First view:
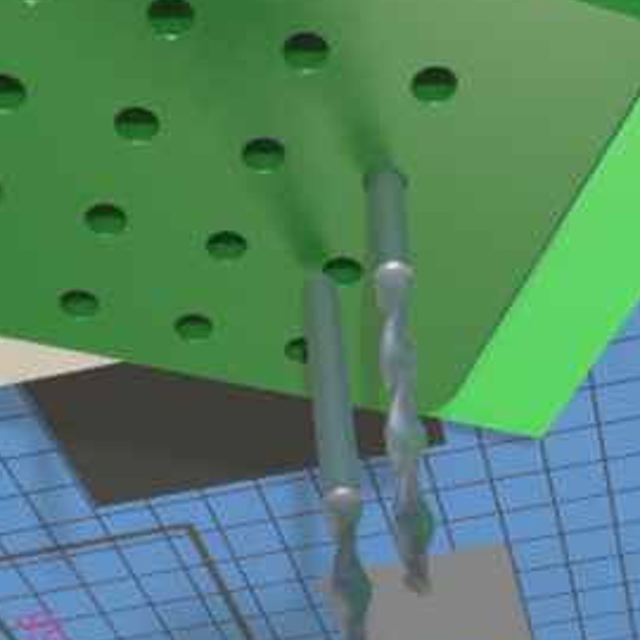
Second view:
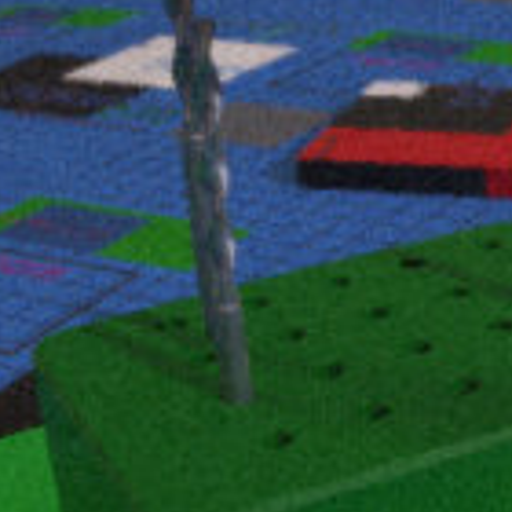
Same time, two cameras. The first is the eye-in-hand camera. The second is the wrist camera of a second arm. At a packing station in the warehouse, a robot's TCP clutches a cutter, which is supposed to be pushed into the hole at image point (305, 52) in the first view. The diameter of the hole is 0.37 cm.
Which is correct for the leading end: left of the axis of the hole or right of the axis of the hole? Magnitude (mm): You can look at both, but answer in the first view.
0.2 mm right
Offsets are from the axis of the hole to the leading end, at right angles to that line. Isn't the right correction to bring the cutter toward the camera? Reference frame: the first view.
Yes
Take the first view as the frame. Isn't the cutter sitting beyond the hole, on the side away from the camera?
Yes
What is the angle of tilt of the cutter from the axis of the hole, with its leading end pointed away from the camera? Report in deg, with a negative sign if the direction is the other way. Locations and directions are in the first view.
1.0
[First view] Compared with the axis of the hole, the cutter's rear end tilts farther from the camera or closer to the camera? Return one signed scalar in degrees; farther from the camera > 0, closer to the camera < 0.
-1.0
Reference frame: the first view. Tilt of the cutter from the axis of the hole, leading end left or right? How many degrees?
2.4° left
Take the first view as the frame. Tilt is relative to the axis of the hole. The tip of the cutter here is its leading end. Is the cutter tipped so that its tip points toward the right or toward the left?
Its tip points toward the left.
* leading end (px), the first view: (318, 284)
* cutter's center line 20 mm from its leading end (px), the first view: (337, 450)
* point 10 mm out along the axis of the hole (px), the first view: (309, 136)
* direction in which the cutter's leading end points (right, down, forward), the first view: [-0.07, -0.82, 0.56]
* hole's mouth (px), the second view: (372, 410)
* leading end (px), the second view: (219, 335)
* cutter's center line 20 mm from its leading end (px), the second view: (199, 179)
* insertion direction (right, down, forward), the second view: [0.01, 0.84, 0.54]
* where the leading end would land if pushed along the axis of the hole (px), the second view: (221, 353)
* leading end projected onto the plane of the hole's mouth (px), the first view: (318, 266)
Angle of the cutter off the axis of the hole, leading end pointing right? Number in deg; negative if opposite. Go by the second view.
1.1
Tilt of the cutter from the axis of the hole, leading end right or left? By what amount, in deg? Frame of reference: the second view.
1.1° right
